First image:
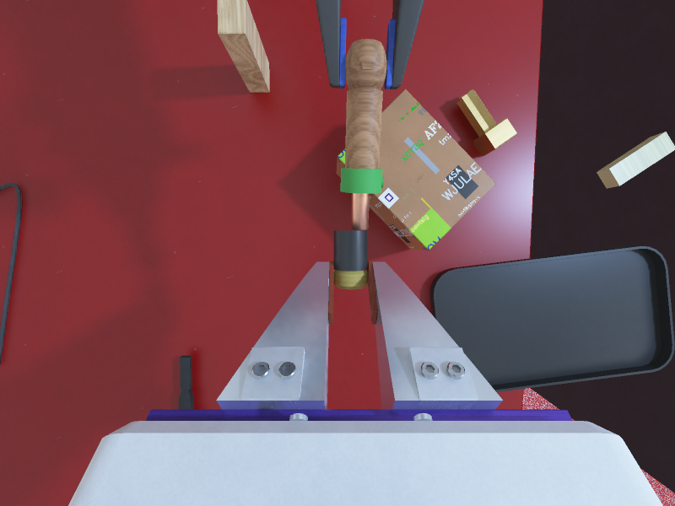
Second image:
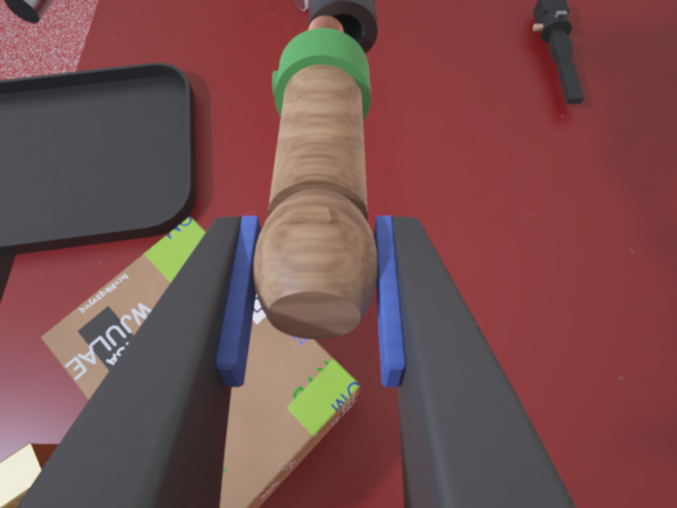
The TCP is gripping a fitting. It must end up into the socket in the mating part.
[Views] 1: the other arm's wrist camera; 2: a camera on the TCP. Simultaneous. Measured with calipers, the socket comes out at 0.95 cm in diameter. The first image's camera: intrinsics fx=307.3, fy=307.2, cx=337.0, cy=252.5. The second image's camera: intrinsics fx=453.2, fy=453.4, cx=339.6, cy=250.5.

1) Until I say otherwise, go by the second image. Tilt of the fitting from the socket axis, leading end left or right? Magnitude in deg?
1° right
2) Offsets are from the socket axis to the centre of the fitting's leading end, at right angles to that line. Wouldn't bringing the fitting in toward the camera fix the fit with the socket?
No
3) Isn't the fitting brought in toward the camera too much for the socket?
Yes
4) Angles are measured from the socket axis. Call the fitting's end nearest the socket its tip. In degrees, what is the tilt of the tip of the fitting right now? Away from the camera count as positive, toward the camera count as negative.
+13°
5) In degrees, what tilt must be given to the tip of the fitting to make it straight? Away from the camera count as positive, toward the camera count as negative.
-13°
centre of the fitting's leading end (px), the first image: [359, 228]
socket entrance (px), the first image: [350, 230]
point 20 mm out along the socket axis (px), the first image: [350, 188]
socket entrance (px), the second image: [342, 33]
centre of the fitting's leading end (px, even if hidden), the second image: [325, 33]
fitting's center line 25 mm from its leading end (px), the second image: [323, 93]
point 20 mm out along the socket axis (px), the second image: [344, 97]
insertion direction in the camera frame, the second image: [-0.02, -0.90, 0.44]
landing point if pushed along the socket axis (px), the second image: [325, 30]
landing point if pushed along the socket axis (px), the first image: [359, 230]
